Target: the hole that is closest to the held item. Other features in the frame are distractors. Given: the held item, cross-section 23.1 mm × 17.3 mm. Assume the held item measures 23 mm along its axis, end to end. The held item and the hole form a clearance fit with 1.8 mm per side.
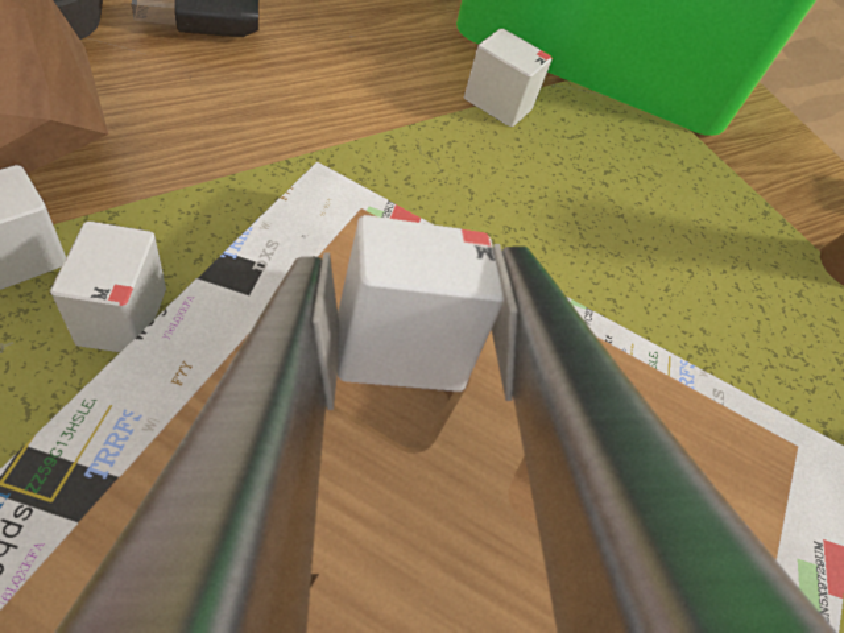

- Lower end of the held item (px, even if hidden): (399, 351)
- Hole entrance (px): (385, 374)
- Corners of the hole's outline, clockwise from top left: (356, 307), (466, 370), (418, 450), (299, 379)
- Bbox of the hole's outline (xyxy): [299, 307, 466, 450]
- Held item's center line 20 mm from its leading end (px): (426, 270)
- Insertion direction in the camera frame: [-0.18, 0.55, 0.81]
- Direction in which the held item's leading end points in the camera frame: [-0.24, 0.70, 0.67]
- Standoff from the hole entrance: 11 mm
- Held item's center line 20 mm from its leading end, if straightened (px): (418, 287)
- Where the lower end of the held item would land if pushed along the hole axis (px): (390, 380)
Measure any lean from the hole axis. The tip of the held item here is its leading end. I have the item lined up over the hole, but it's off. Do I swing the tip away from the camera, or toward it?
Away from the camera.
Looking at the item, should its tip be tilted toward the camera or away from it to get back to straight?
away
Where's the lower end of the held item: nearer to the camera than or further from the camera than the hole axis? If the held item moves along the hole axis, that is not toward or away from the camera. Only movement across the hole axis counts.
Nearer
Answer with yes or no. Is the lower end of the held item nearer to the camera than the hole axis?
Yes
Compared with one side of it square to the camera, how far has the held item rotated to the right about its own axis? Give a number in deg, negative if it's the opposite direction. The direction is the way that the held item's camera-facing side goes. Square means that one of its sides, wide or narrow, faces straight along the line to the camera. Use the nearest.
18
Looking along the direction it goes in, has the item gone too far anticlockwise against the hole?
Yes
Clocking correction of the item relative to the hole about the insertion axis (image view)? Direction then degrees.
CW 32 deg
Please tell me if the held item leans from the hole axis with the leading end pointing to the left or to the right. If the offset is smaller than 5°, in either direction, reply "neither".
neither
